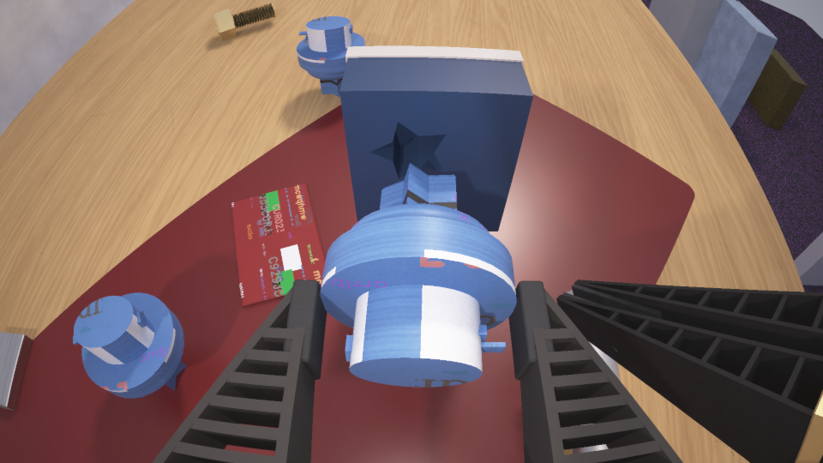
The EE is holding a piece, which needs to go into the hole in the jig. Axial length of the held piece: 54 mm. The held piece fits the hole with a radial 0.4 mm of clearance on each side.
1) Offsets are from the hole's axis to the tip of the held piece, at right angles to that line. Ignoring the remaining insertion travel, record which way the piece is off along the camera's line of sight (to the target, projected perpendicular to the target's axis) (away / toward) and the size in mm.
Away, 5 mm
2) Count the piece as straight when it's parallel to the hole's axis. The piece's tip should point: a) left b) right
a
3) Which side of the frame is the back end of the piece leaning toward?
Left
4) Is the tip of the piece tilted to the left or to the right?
The tip is tilted to the right.
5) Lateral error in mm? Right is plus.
3 mm
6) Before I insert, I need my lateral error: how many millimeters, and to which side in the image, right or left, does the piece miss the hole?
3 mm, right
